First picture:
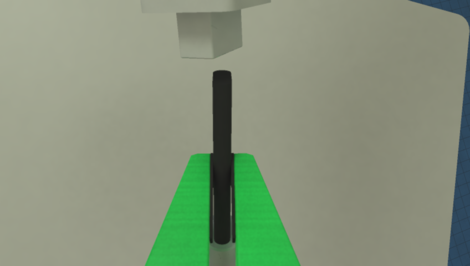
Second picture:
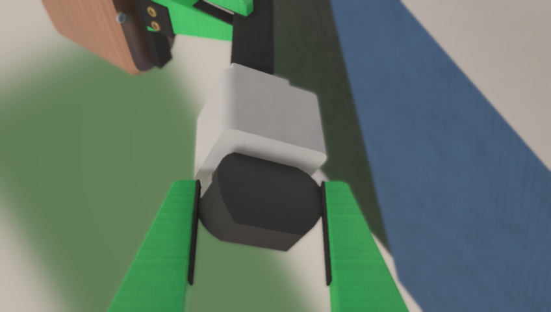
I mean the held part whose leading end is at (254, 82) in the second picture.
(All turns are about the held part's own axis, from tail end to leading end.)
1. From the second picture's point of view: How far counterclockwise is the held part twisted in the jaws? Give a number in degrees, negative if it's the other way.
-24
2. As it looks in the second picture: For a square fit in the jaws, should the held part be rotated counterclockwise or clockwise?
Counterclockwise
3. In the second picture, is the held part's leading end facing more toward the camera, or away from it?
Away
